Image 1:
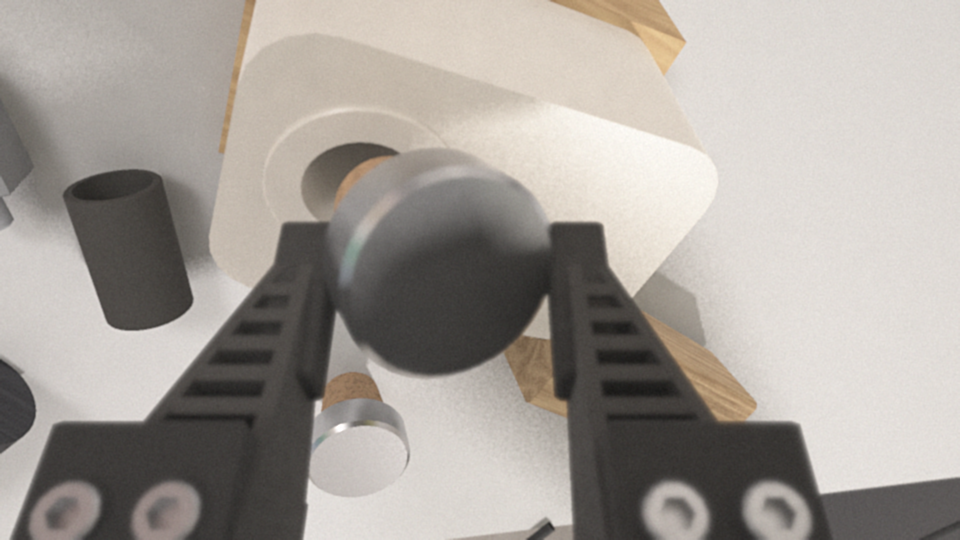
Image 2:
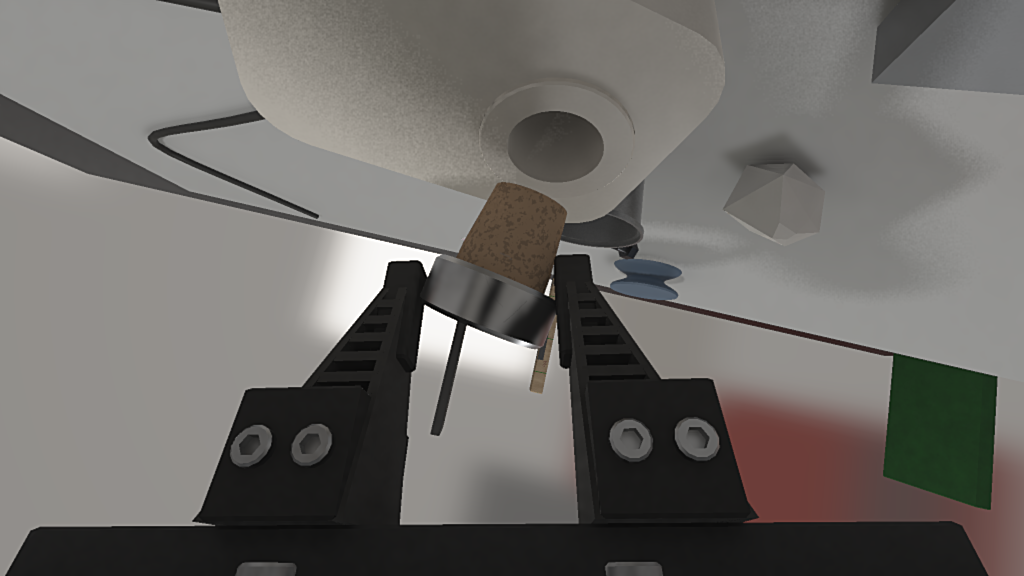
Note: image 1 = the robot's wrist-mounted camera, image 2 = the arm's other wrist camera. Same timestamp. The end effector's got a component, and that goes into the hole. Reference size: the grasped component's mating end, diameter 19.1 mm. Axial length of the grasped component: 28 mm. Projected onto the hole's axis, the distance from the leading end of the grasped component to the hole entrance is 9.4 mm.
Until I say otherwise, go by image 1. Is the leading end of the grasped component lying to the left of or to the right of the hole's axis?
Right
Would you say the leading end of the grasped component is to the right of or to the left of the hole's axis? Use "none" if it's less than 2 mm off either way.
Right
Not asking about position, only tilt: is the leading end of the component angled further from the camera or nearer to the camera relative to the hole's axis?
Further
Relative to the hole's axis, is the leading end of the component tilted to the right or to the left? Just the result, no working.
Left
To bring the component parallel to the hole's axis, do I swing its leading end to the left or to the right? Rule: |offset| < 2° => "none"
Right
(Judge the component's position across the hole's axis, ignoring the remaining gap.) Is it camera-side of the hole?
Yes.
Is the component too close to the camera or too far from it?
Too close
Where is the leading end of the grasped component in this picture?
(386, 208)
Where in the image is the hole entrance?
(363, 191)
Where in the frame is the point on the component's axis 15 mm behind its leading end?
(420, 243)
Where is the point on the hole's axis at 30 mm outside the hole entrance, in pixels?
(364, 340)
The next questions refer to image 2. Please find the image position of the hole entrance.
(554, 150)
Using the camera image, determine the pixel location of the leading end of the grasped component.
(531, 200)
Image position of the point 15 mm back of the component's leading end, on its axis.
(503, 267)
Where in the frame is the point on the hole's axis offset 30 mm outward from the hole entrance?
(542, 280)
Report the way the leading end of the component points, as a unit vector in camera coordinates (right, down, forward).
[0.38, -0.92, 0.04]
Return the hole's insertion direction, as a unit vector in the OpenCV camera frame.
[0.11, -0.89, 0.43]
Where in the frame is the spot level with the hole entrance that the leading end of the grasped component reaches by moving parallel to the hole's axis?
(535, 165)
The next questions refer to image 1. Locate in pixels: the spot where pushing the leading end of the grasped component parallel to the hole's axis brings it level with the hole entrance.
(384, 168)
